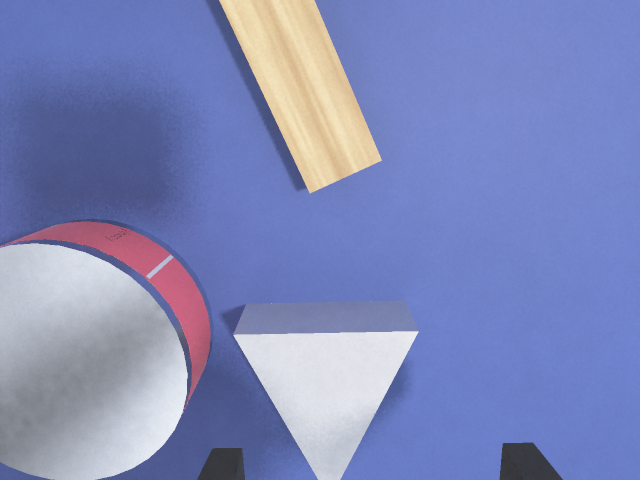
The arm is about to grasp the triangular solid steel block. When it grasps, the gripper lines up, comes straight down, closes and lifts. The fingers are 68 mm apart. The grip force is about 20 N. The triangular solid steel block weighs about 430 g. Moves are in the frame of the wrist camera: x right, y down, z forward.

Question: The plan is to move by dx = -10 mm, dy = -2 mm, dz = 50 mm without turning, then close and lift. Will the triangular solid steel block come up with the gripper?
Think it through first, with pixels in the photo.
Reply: Open fingertips: [239, 397] and [420, 394]
Their height above the table: 14 mm
Way in: clear.
The fingers overlap it by 13 mm from their tips.
Width at the pads: 38 mm
Once gripped, the pads press on it about 25° from head-on.
Weight: about 430 g
Center of mass: [326, 371], 10 mm horizontally from the middle of where it's gripped
The pads can hold that.
Answer: Yes

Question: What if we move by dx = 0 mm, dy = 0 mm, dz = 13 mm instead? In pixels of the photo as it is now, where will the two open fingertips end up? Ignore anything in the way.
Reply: [251, 449] and [482, 445]

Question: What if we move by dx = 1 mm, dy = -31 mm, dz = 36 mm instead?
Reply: [265, 328] and [462, 324]

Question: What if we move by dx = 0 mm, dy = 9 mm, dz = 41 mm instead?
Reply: [263, 438] and [454, 435]

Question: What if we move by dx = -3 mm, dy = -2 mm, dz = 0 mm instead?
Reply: [234, 464] and [490, 460]

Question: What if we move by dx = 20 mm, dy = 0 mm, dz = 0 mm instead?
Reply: [319, 471] and [576, 467]

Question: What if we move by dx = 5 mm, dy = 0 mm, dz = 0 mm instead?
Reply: [262, 471] and [518, 467]
